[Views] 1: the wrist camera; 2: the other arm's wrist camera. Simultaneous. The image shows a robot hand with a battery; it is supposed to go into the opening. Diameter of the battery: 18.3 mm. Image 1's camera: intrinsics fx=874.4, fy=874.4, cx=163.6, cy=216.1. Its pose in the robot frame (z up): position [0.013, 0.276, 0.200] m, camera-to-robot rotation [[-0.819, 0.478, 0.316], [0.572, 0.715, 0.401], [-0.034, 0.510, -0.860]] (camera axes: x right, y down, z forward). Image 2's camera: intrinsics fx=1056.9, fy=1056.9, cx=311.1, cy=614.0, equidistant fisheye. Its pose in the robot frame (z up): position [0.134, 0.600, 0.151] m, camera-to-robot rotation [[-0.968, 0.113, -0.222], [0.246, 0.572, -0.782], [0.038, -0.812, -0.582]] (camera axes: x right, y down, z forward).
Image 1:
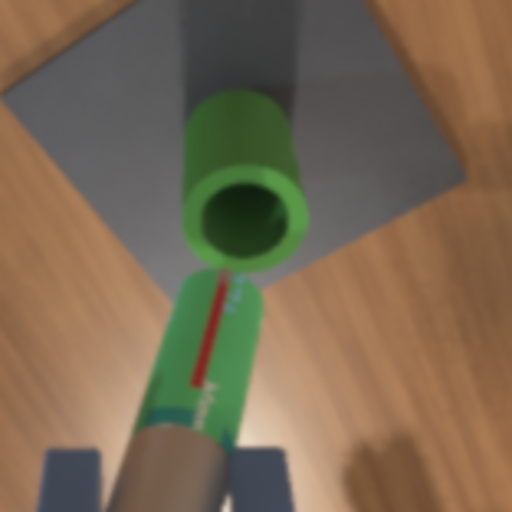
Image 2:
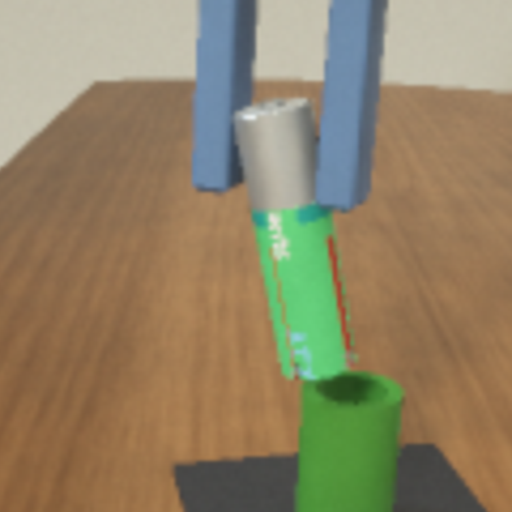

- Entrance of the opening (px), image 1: [244, 221]
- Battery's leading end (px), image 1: [221, 301]
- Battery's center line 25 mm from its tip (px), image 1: [197, 388]
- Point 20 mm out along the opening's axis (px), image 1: [249, 275]
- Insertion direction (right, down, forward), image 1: [0.03, -0.51, 0.86]
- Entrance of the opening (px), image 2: [352, 389]
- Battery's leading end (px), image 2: [319, 365]
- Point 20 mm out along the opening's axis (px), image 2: [356, 317]
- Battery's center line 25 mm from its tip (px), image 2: [302, 270]
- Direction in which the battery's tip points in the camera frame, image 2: [0.16, 0.80, 0.58]
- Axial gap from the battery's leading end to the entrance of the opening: 10.6 mm
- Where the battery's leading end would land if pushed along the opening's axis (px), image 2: [317, 404]
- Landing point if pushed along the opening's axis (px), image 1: [219, 273]
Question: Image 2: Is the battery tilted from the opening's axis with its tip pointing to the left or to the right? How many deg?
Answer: 12° right
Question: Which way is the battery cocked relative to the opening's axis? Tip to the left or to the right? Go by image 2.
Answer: Right
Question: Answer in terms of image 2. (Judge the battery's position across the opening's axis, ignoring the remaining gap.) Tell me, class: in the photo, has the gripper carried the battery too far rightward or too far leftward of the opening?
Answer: It has carried it too far leftward.
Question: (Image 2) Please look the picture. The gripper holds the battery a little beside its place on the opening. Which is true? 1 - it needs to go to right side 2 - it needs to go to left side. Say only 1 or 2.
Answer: 1
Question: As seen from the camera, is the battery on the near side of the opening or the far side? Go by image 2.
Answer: near
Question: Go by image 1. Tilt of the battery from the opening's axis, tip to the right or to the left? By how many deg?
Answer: 11° right
